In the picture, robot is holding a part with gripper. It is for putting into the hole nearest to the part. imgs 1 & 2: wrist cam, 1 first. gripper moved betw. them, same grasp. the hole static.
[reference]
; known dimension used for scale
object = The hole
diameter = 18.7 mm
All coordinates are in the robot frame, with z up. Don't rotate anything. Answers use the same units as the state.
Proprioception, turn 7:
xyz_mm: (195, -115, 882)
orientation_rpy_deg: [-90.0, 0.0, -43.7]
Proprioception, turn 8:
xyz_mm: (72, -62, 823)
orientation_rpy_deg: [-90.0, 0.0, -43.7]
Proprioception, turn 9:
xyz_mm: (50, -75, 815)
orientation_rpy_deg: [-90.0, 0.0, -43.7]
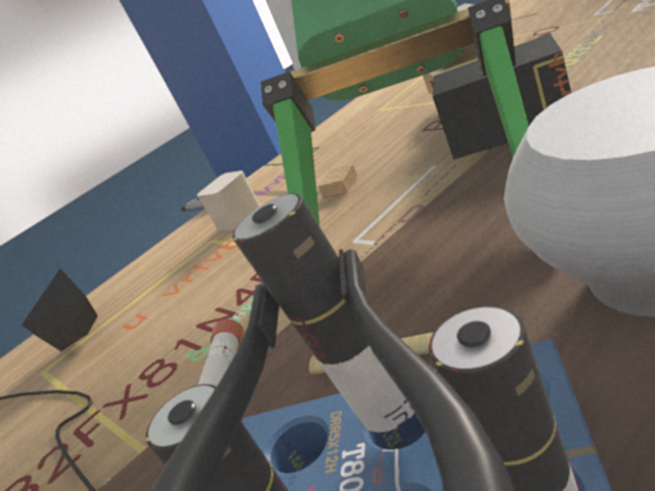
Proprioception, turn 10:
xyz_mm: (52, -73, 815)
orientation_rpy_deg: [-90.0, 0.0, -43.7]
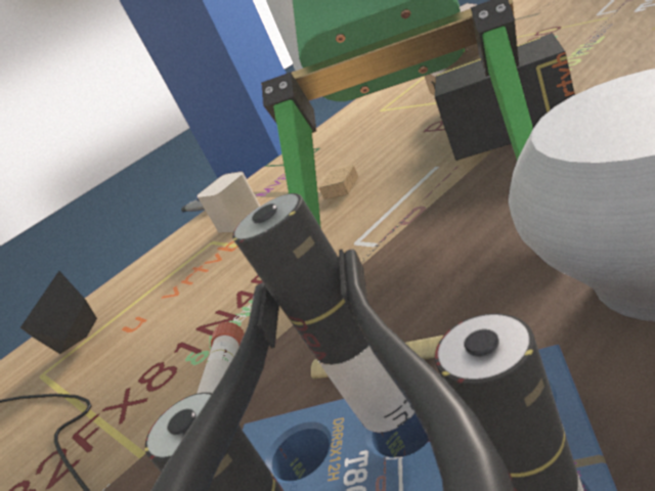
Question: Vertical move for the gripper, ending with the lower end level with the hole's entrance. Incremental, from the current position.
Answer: (0, 0, -9)
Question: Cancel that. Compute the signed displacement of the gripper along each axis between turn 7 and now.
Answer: (-143, 42, -67)
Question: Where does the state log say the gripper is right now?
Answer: (52, -73, 815)
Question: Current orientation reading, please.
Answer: [-90.0, 0.0, -43.7]
